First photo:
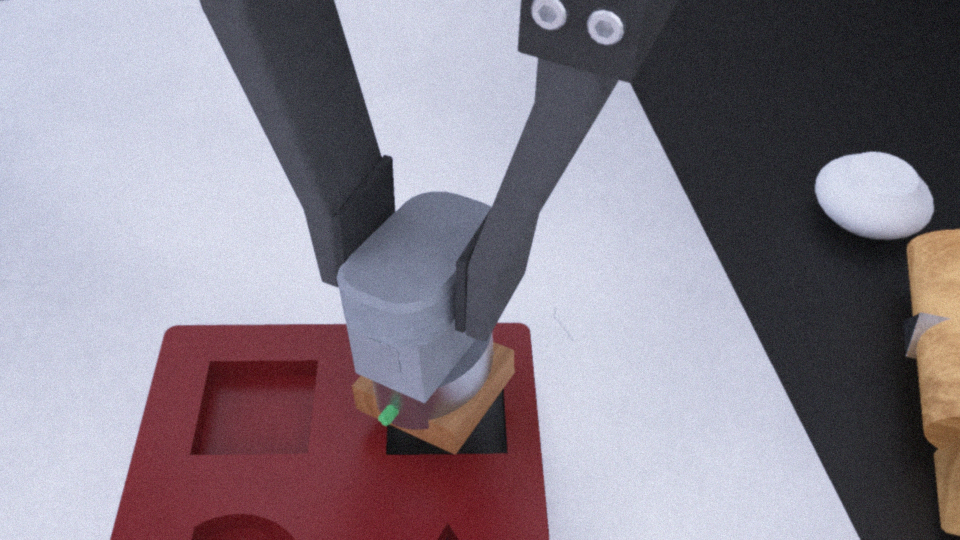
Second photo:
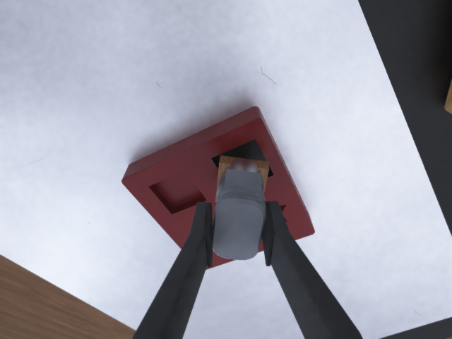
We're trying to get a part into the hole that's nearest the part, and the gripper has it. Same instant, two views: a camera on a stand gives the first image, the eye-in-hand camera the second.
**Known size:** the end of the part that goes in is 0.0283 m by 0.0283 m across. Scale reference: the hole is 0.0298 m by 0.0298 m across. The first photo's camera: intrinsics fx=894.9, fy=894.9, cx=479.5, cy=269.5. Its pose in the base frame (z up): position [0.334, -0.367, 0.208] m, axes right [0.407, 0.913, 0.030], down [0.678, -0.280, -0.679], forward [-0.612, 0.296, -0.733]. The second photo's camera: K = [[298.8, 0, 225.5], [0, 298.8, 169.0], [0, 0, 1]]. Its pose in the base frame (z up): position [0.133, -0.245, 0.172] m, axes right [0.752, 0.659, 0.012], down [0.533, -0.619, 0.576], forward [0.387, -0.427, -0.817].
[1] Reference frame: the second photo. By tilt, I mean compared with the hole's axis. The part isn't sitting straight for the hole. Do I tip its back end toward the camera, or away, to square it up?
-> Away
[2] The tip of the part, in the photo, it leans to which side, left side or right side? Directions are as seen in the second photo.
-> right
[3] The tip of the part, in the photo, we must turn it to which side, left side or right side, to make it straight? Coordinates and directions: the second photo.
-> left
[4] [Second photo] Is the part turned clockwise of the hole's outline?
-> Yes.
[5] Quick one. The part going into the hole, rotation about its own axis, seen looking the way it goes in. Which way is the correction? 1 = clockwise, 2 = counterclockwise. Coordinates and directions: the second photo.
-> 2
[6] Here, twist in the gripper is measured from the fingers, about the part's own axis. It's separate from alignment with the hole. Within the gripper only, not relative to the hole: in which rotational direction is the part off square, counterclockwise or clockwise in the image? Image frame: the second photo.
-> Clockwise
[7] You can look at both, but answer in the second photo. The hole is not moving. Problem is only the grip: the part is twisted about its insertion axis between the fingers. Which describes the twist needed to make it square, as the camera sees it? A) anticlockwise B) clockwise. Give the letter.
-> A
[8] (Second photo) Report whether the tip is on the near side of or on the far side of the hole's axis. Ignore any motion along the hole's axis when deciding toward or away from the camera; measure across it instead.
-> far side
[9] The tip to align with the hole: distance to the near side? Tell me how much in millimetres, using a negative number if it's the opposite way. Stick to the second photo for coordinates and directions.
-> 2.8
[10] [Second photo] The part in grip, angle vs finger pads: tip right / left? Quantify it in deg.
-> right, 6°
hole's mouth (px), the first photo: (446, 403)
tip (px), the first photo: (436, 394)
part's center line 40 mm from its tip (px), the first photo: (424, 274)
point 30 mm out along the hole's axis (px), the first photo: (446, 329)
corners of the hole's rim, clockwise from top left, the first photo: (389, 357), (501, 356), (507, 453), (385, 455)
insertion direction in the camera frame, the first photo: [-0.03, 0.68, 0.73]
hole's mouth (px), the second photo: (243, 166)
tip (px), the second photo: (241, 177)
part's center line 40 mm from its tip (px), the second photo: (238, 220)
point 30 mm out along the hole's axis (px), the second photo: (246, 197)
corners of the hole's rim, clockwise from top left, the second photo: (211, 158), (255, 138), (273, 175), (232, 191)
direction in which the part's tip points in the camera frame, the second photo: [0.09, -0.53, 0.85]
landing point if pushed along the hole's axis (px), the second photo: (241, 170)
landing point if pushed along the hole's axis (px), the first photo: (437, 410)
